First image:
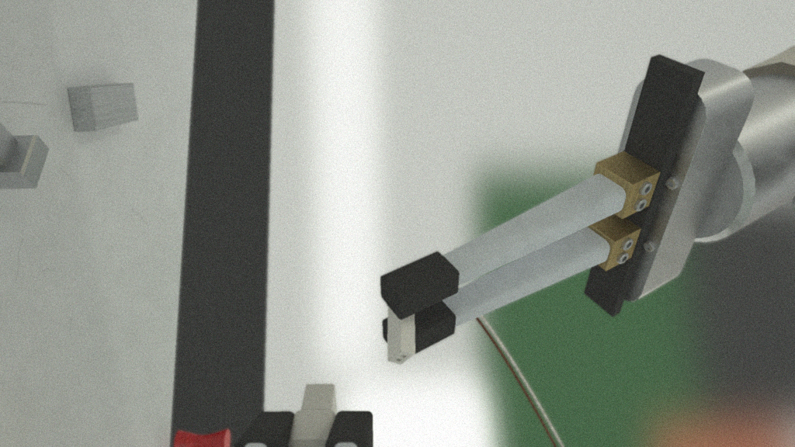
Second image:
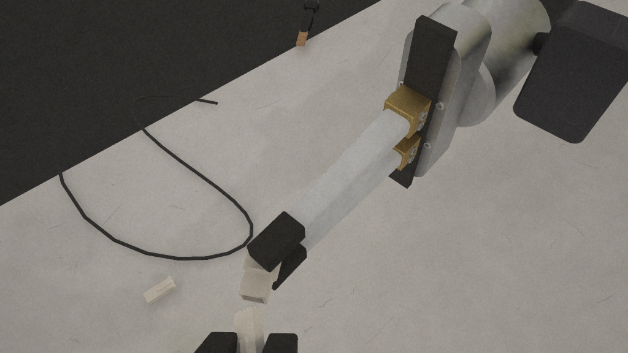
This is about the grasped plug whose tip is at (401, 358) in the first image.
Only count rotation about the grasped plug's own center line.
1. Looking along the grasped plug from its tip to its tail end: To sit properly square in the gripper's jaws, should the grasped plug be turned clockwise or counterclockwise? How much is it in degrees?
31.4° counterclockwise
